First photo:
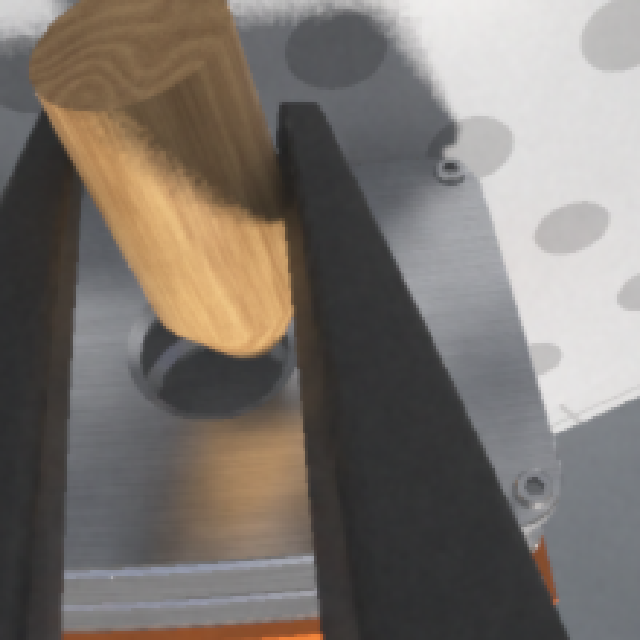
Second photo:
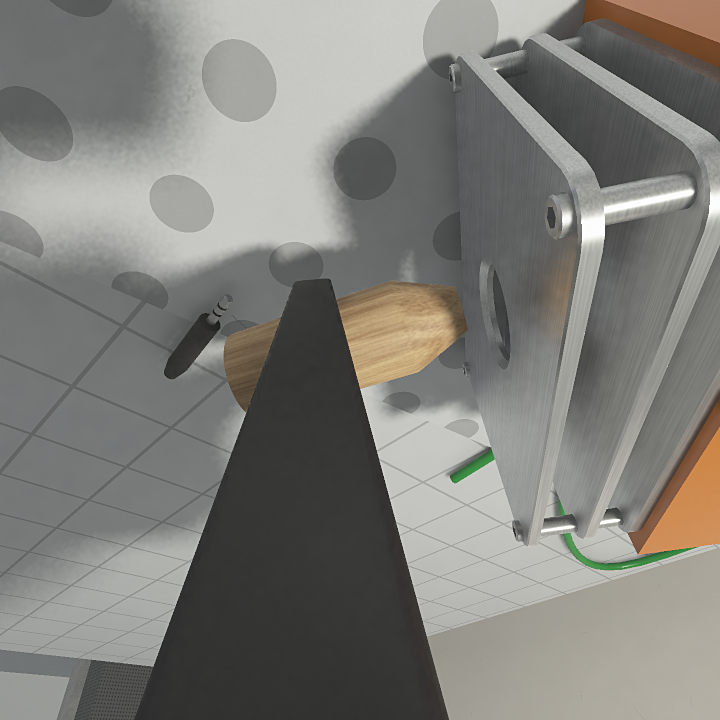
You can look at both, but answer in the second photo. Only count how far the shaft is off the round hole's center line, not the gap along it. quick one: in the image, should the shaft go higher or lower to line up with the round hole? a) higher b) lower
b

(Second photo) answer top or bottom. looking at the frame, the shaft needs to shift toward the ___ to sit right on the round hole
bottom

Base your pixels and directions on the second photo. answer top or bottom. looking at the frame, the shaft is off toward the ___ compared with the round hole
top

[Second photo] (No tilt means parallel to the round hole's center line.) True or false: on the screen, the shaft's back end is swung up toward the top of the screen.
False

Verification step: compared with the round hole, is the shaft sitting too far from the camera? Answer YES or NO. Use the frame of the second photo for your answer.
NO

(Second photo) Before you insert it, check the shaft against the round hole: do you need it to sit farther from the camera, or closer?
Farther

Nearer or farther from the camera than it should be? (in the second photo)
nearer

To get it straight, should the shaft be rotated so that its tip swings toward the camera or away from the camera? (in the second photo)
Away from the camera

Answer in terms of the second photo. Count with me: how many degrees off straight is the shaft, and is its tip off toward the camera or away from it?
6 degrees, toward the camera.

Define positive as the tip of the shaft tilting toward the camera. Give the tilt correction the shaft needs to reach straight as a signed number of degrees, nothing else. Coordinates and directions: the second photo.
-6
